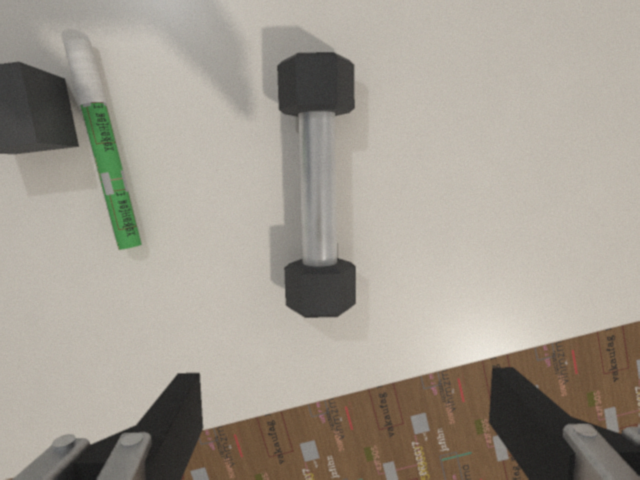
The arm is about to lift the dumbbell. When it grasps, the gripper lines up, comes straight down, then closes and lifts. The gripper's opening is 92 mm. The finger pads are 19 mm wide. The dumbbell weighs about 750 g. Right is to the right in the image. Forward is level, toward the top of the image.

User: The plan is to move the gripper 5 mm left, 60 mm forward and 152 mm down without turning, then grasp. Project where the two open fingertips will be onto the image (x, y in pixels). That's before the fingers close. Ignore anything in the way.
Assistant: (249, 189) and (391, 187)

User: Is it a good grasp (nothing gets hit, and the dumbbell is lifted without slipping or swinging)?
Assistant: No.

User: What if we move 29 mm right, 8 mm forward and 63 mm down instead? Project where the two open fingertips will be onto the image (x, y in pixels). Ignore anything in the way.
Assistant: (300, 311) and (498, 308)

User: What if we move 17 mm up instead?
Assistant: (185, 434) and (515, 428)
